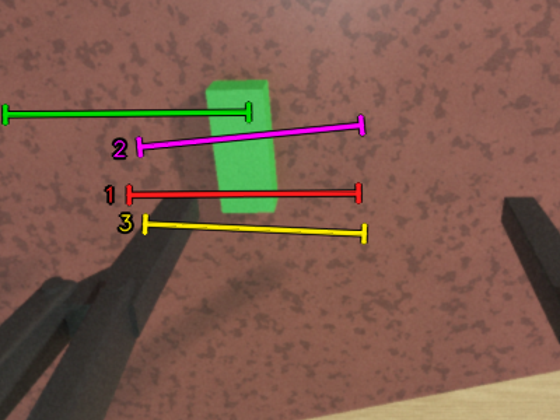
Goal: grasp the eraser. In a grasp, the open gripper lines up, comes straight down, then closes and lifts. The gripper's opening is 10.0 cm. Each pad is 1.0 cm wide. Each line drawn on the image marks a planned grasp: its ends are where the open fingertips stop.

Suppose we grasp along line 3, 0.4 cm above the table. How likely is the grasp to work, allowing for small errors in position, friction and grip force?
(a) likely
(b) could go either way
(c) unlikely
c
